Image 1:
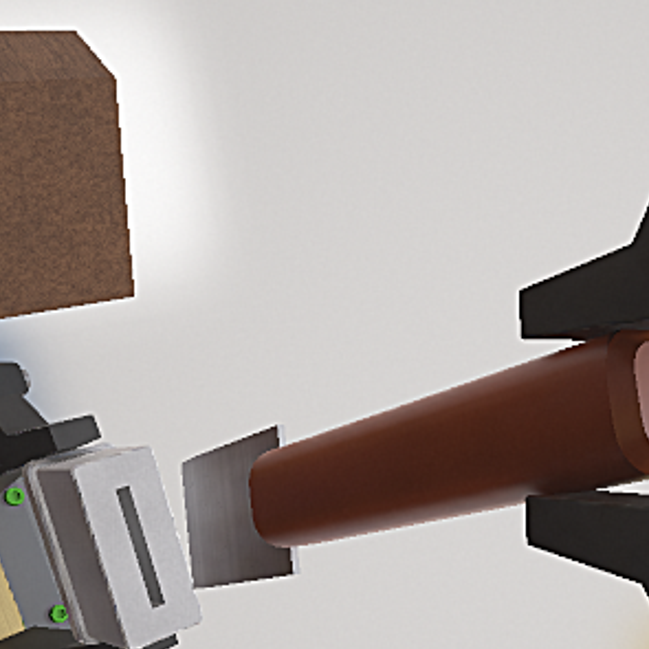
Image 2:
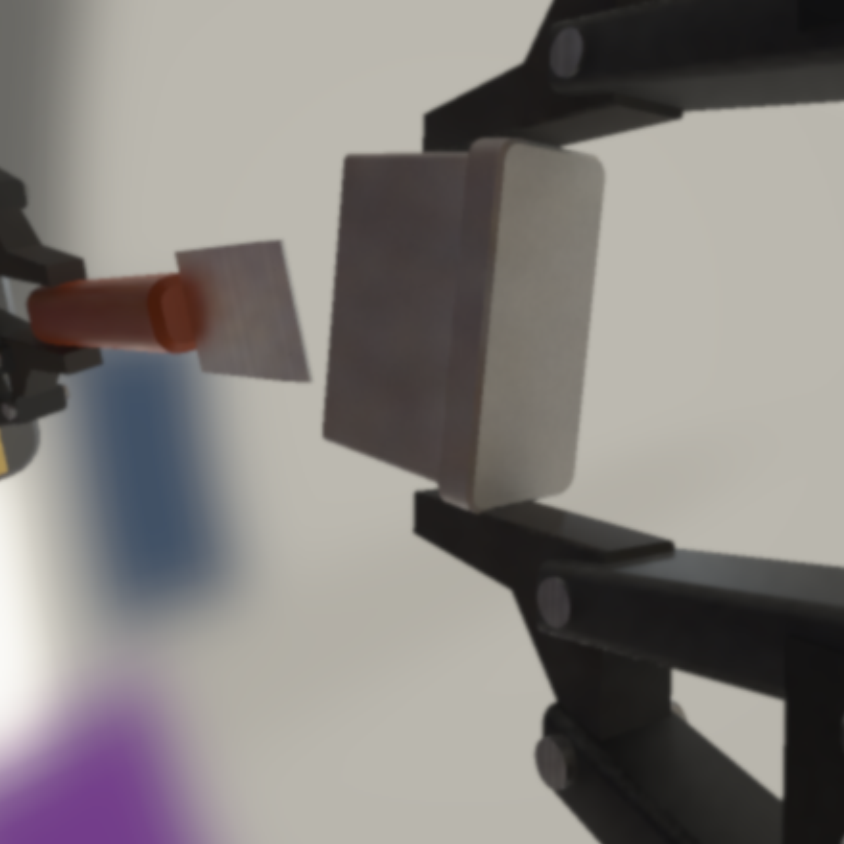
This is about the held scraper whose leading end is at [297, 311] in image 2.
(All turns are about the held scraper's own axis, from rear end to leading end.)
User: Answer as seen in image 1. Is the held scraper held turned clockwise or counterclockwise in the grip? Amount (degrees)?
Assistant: 0.2 degrees clockwise
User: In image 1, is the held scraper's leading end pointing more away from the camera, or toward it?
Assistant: Away
